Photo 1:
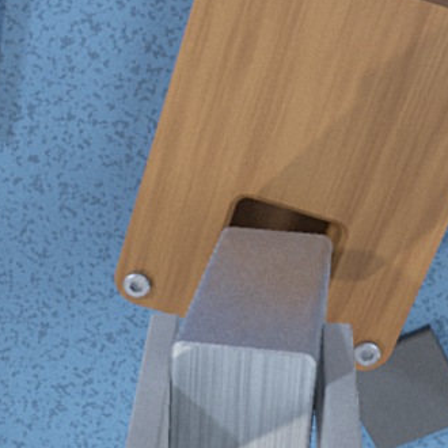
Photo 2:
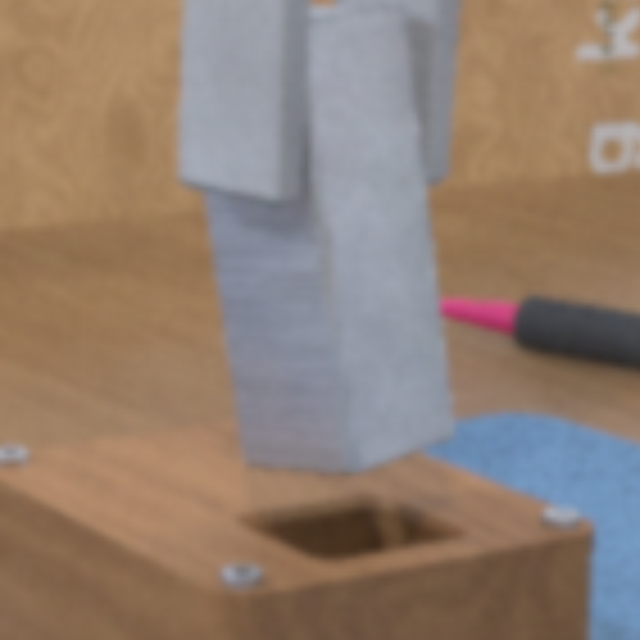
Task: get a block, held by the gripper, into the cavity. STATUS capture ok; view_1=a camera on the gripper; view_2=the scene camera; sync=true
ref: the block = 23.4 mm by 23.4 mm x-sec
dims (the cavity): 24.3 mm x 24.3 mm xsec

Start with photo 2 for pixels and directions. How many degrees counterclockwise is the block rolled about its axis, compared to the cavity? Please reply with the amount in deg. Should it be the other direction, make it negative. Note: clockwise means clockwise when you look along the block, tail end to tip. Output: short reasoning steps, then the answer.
Across its tip, its midline runs from [295, 447] to [406, 456]
Matched to the cavity, that would run from [310, 443] to [391, 461]
So it's rolled about 15° counterclockwise
Answer: 15
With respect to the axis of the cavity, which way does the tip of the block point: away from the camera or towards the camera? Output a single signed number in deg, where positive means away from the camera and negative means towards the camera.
-2
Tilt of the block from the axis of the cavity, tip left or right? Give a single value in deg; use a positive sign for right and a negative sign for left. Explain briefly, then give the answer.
Tip at [349, 452]
30 mm back along its center line: [322, 246]
If it were straight, that would be at [352, 246]
The difference has a component of 29.5 px left
At about 7.04 px/mm, that's 29.5 / 7.04 = 4.2 mm
Its tail end leans asin(4.2 / 30) = 8° that way, so its tip points right
Answer: 8
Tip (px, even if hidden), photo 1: [273, 282]
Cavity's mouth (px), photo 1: [275, 260]
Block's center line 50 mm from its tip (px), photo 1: [247, 383]
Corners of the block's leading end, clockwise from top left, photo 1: [224, 228], [330, 237], [321, 335], [219, 325]
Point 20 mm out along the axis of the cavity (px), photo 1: [272, 304]
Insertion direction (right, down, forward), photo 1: [0.09, -0.46, 0.88]
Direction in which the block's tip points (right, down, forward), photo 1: [0.15, -0.34, 0.93]
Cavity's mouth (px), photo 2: [351, 526]
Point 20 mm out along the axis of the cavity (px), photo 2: [352, 393]
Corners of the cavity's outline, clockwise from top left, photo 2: [238, 518], [375, 495], [465, 534], [325, 559]
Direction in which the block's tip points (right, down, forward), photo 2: [0.14, 0.93, 0.33]
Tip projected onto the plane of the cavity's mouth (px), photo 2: [348, 525]
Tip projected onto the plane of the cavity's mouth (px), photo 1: [274, 258]
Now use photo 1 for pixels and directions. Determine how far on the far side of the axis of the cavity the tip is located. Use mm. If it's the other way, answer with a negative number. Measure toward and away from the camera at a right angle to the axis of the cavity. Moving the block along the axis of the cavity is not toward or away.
-0.4
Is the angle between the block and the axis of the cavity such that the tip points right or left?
Right
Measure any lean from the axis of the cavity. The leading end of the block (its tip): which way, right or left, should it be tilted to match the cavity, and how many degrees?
Left, 4°
